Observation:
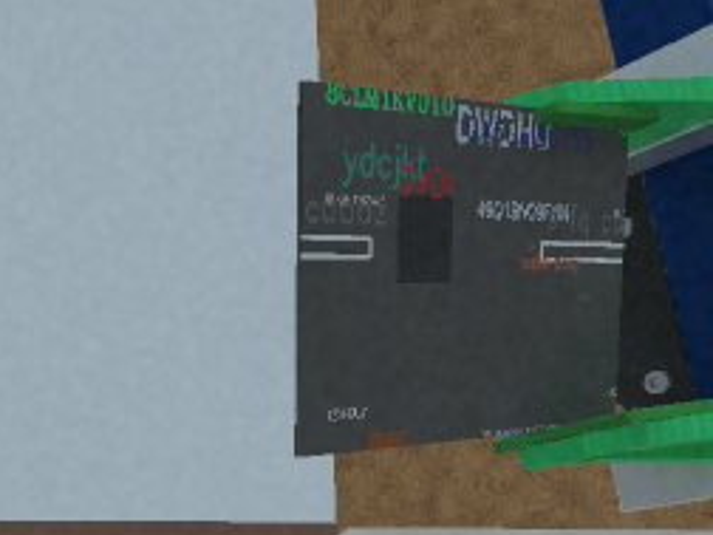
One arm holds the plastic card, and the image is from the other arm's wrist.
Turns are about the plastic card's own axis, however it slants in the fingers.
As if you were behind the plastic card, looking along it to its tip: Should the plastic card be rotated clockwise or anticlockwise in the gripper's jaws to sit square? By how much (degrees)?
clockwise, 14°
